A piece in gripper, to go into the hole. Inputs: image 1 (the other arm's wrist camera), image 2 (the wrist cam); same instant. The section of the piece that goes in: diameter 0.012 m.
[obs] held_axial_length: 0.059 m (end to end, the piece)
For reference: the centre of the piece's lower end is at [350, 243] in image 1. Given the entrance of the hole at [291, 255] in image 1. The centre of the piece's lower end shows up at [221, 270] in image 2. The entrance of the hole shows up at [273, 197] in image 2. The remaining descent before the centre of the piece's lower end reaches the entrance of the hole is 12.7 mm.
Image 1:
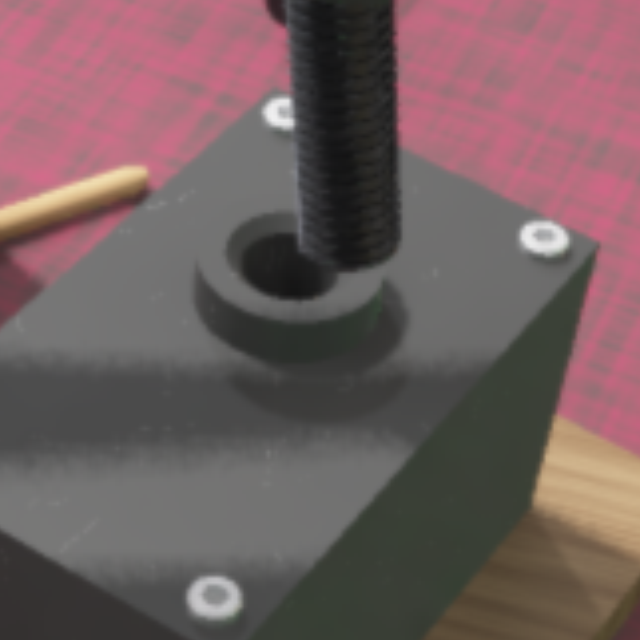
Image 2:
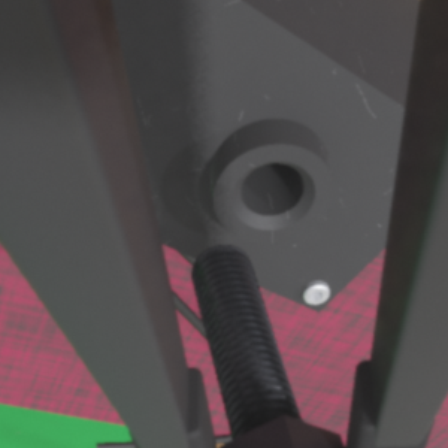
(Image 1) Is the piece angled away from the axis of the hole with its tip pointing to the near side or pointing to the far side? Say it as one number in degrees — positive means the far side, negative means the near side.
-4
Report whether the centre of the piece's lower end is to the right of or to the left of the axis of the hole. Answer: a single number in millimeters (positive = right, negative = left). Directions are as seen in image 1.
7
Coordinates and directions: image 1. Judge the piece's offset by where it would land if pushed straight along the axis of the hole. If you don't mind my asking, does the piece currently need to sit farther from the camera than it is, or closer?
farther
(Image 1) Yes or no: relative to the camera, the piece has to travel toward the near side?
No
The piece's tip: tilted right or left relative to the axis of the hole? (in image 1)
Right
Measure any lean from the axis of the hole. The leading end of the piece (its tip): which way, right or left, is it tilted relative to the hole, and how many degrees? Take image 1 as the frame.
Right, 9°
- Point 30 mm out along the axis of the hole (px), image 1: [317, 60]
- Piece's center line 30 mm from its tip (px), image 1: [340, 19]
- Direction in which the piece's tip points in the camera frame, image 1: [0.08, 0.75, 0.66]
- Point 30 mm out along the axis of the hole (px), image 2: [293, 316]
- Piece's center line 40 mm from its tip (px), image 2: [264, 422]
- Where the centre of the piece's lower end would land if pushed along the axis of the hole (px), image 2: [215, 222]
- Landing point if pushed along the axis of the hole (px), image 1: [337, 322]
